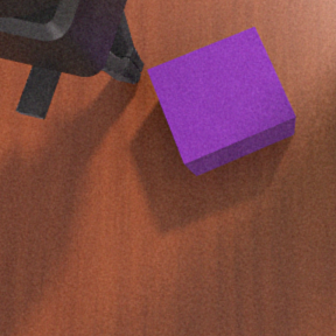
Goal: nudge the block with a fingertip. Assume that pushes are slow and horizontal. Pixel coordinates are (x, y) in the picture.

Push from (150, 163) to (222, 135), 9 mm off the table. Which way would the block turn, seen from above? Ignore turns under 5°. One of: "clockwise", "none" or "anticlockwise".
anticlockwise
